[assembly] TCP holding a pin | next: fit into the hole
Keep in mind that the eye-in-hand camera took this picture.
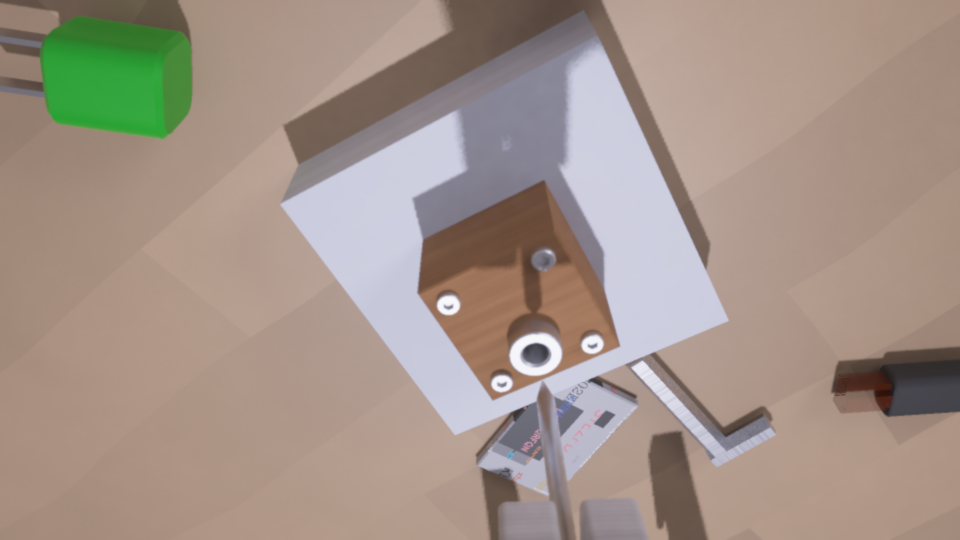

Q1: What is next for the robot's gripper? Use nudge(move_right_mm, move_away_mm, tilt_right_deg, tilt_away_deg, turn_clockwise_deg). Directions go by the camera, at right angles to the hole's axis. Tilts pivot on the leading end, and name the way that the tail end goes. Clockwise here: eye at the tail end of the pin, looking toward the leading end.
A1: nudge(-0.9, 0.8, -1, 0, 0)
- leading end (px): (542, 381)
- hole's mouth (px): (535, 355)
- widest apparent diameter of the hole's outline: 27 px
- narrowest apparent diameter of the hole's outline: 21 px
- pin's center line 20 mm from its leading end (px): (551, 444)
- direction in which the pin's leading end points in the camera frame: [-0.02, -0.52, 0.85]
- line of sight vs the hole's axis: 37.8°
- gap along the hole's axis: 11.1 mm
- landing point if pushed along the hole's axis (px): (539, 352)
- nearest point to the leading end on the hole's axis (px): (539, 384)
